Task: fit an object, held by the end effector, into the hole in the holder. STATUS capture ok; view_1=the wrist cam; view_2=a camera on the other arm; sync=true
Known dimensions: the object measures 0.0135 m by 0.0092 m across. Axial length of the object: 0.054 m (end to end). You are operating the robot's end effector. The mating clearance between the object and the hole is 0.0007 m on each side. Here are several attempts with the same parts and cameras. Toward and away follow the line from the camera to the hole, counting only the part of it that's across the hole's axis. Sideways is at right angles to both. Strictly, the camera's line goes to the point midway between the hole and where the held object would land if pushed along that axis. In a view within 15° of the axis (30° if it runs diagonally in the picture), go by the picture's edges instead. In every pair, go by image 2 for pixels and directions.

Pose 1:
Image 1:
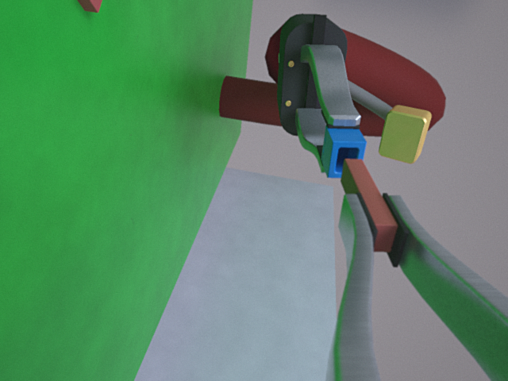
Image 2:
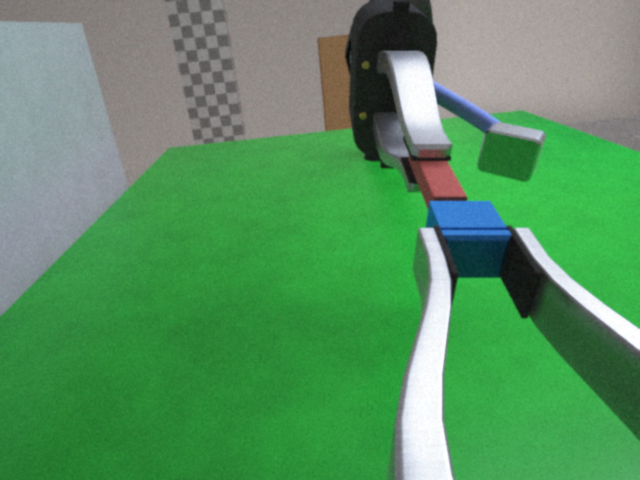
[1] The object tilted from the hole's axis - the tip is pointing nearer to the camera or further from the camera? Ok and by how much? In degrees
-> 0°

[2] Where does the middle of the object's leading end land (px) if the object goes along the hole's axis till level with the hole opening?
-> x=455, y=221

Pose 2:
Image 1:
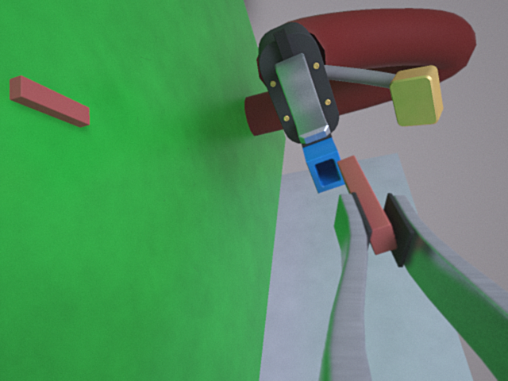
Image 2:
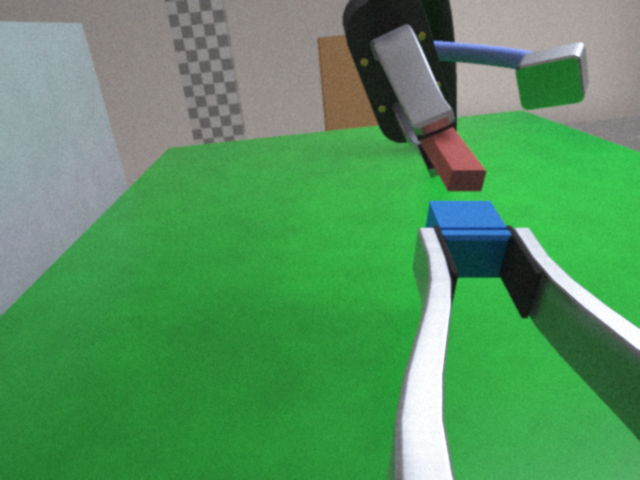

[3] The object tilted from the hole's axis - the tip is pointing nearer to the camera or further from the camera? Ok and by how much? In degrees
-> further, 2°

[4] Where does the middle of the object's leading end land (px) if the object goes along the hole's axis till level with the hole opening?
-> x=475, y=195

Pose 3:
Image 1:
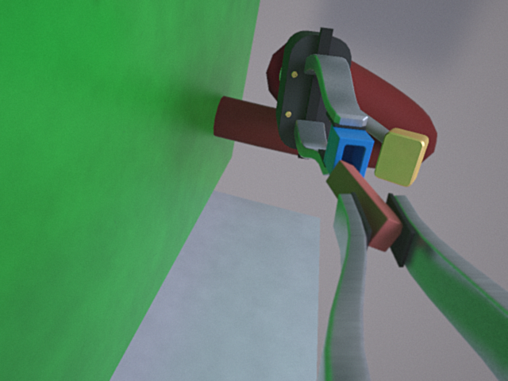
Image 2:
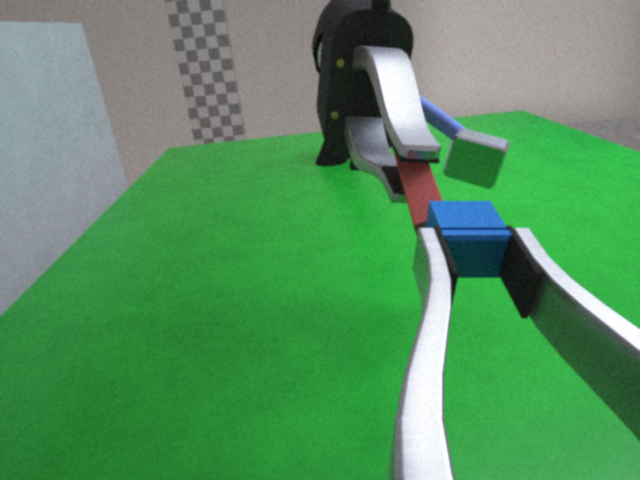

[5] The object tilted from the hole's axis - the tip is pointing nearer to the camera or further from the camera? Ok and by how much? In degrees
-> further, 8°

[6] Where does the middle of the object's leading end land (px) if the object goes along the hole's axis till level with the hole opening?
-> x=435, y=234
